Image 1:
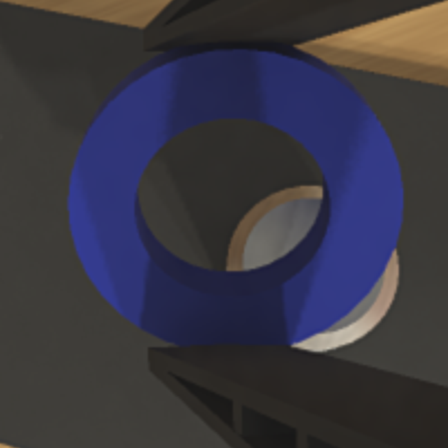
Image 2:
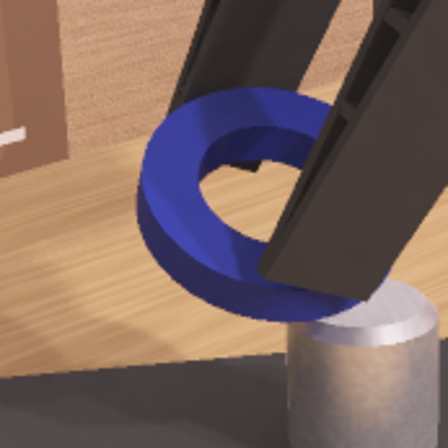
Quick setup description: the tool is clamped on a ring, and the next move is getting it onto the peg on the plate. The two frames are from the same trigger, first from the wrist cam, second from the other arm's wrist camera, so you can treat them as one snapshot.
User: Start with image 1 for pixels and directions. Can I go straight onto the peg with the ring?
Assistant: Not yet. Swing the ring's upper end 30° toward the top of the picture, pivoting on its bottom. Shift the ring 10.7 mm to the right and 8.5 mm toward the bottom of the picture. Then guide it straight on.
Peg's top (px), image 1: (312, 265)
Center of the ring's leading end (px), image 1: (228, 189)
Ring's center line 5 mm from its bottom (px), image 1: (230, 203)
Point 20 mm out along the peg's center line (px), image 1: (328, 246)
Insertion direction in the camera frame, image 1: [0.21, 0.17, 0.96]
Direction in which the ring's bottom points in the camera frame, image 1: [0.18, -0.35, 0.92]
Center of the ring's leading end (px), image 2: (267, 217)
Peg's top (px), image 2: (361, 301)
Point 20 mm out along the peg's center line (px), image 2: (360, 171)
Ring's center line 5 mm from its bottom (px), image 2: (274, 194)
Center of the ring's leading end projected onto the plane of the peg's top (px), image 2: (270, 293)
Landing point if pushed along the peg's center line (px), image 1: (228, 204)
